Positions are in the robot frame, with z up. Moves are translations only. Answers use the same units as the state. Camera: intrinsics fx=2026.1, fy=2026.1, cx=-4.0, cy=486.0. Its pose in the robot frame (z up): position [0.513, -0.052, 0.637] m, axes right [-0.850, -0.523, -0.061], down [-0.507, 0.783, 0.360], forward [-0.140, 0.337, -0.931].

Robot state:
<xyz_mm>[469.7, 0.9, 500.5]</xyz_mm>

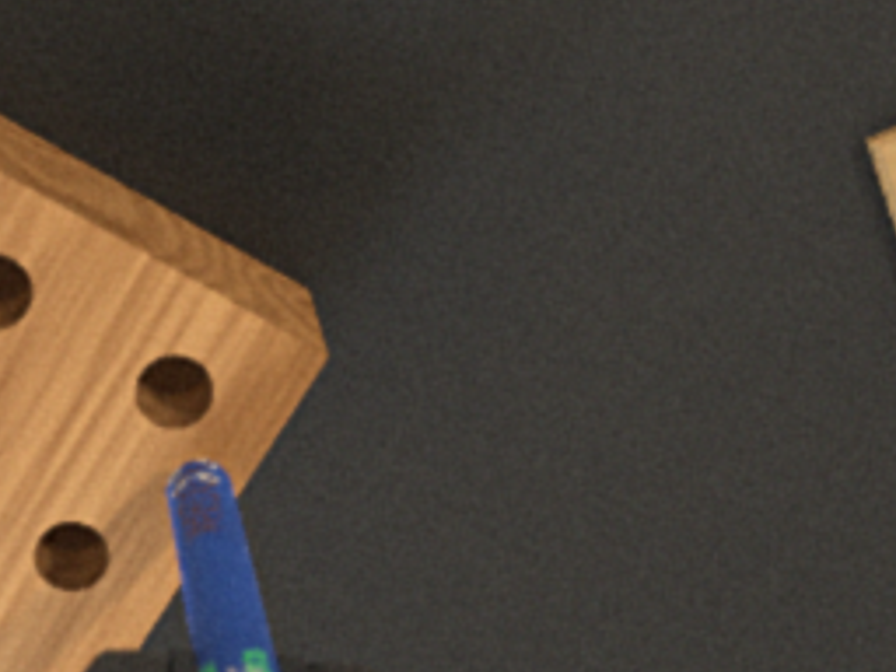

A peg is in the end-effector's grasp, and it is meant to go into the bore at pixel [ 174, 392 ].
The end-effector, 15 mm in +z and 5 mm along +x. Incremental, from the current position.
[5.0, 0.0, 15.0]
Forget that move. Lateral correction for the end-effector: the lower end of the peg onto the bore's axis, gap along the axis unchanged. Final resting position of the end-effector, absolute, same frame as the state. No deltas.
[476.0, -4.7, 500.5]
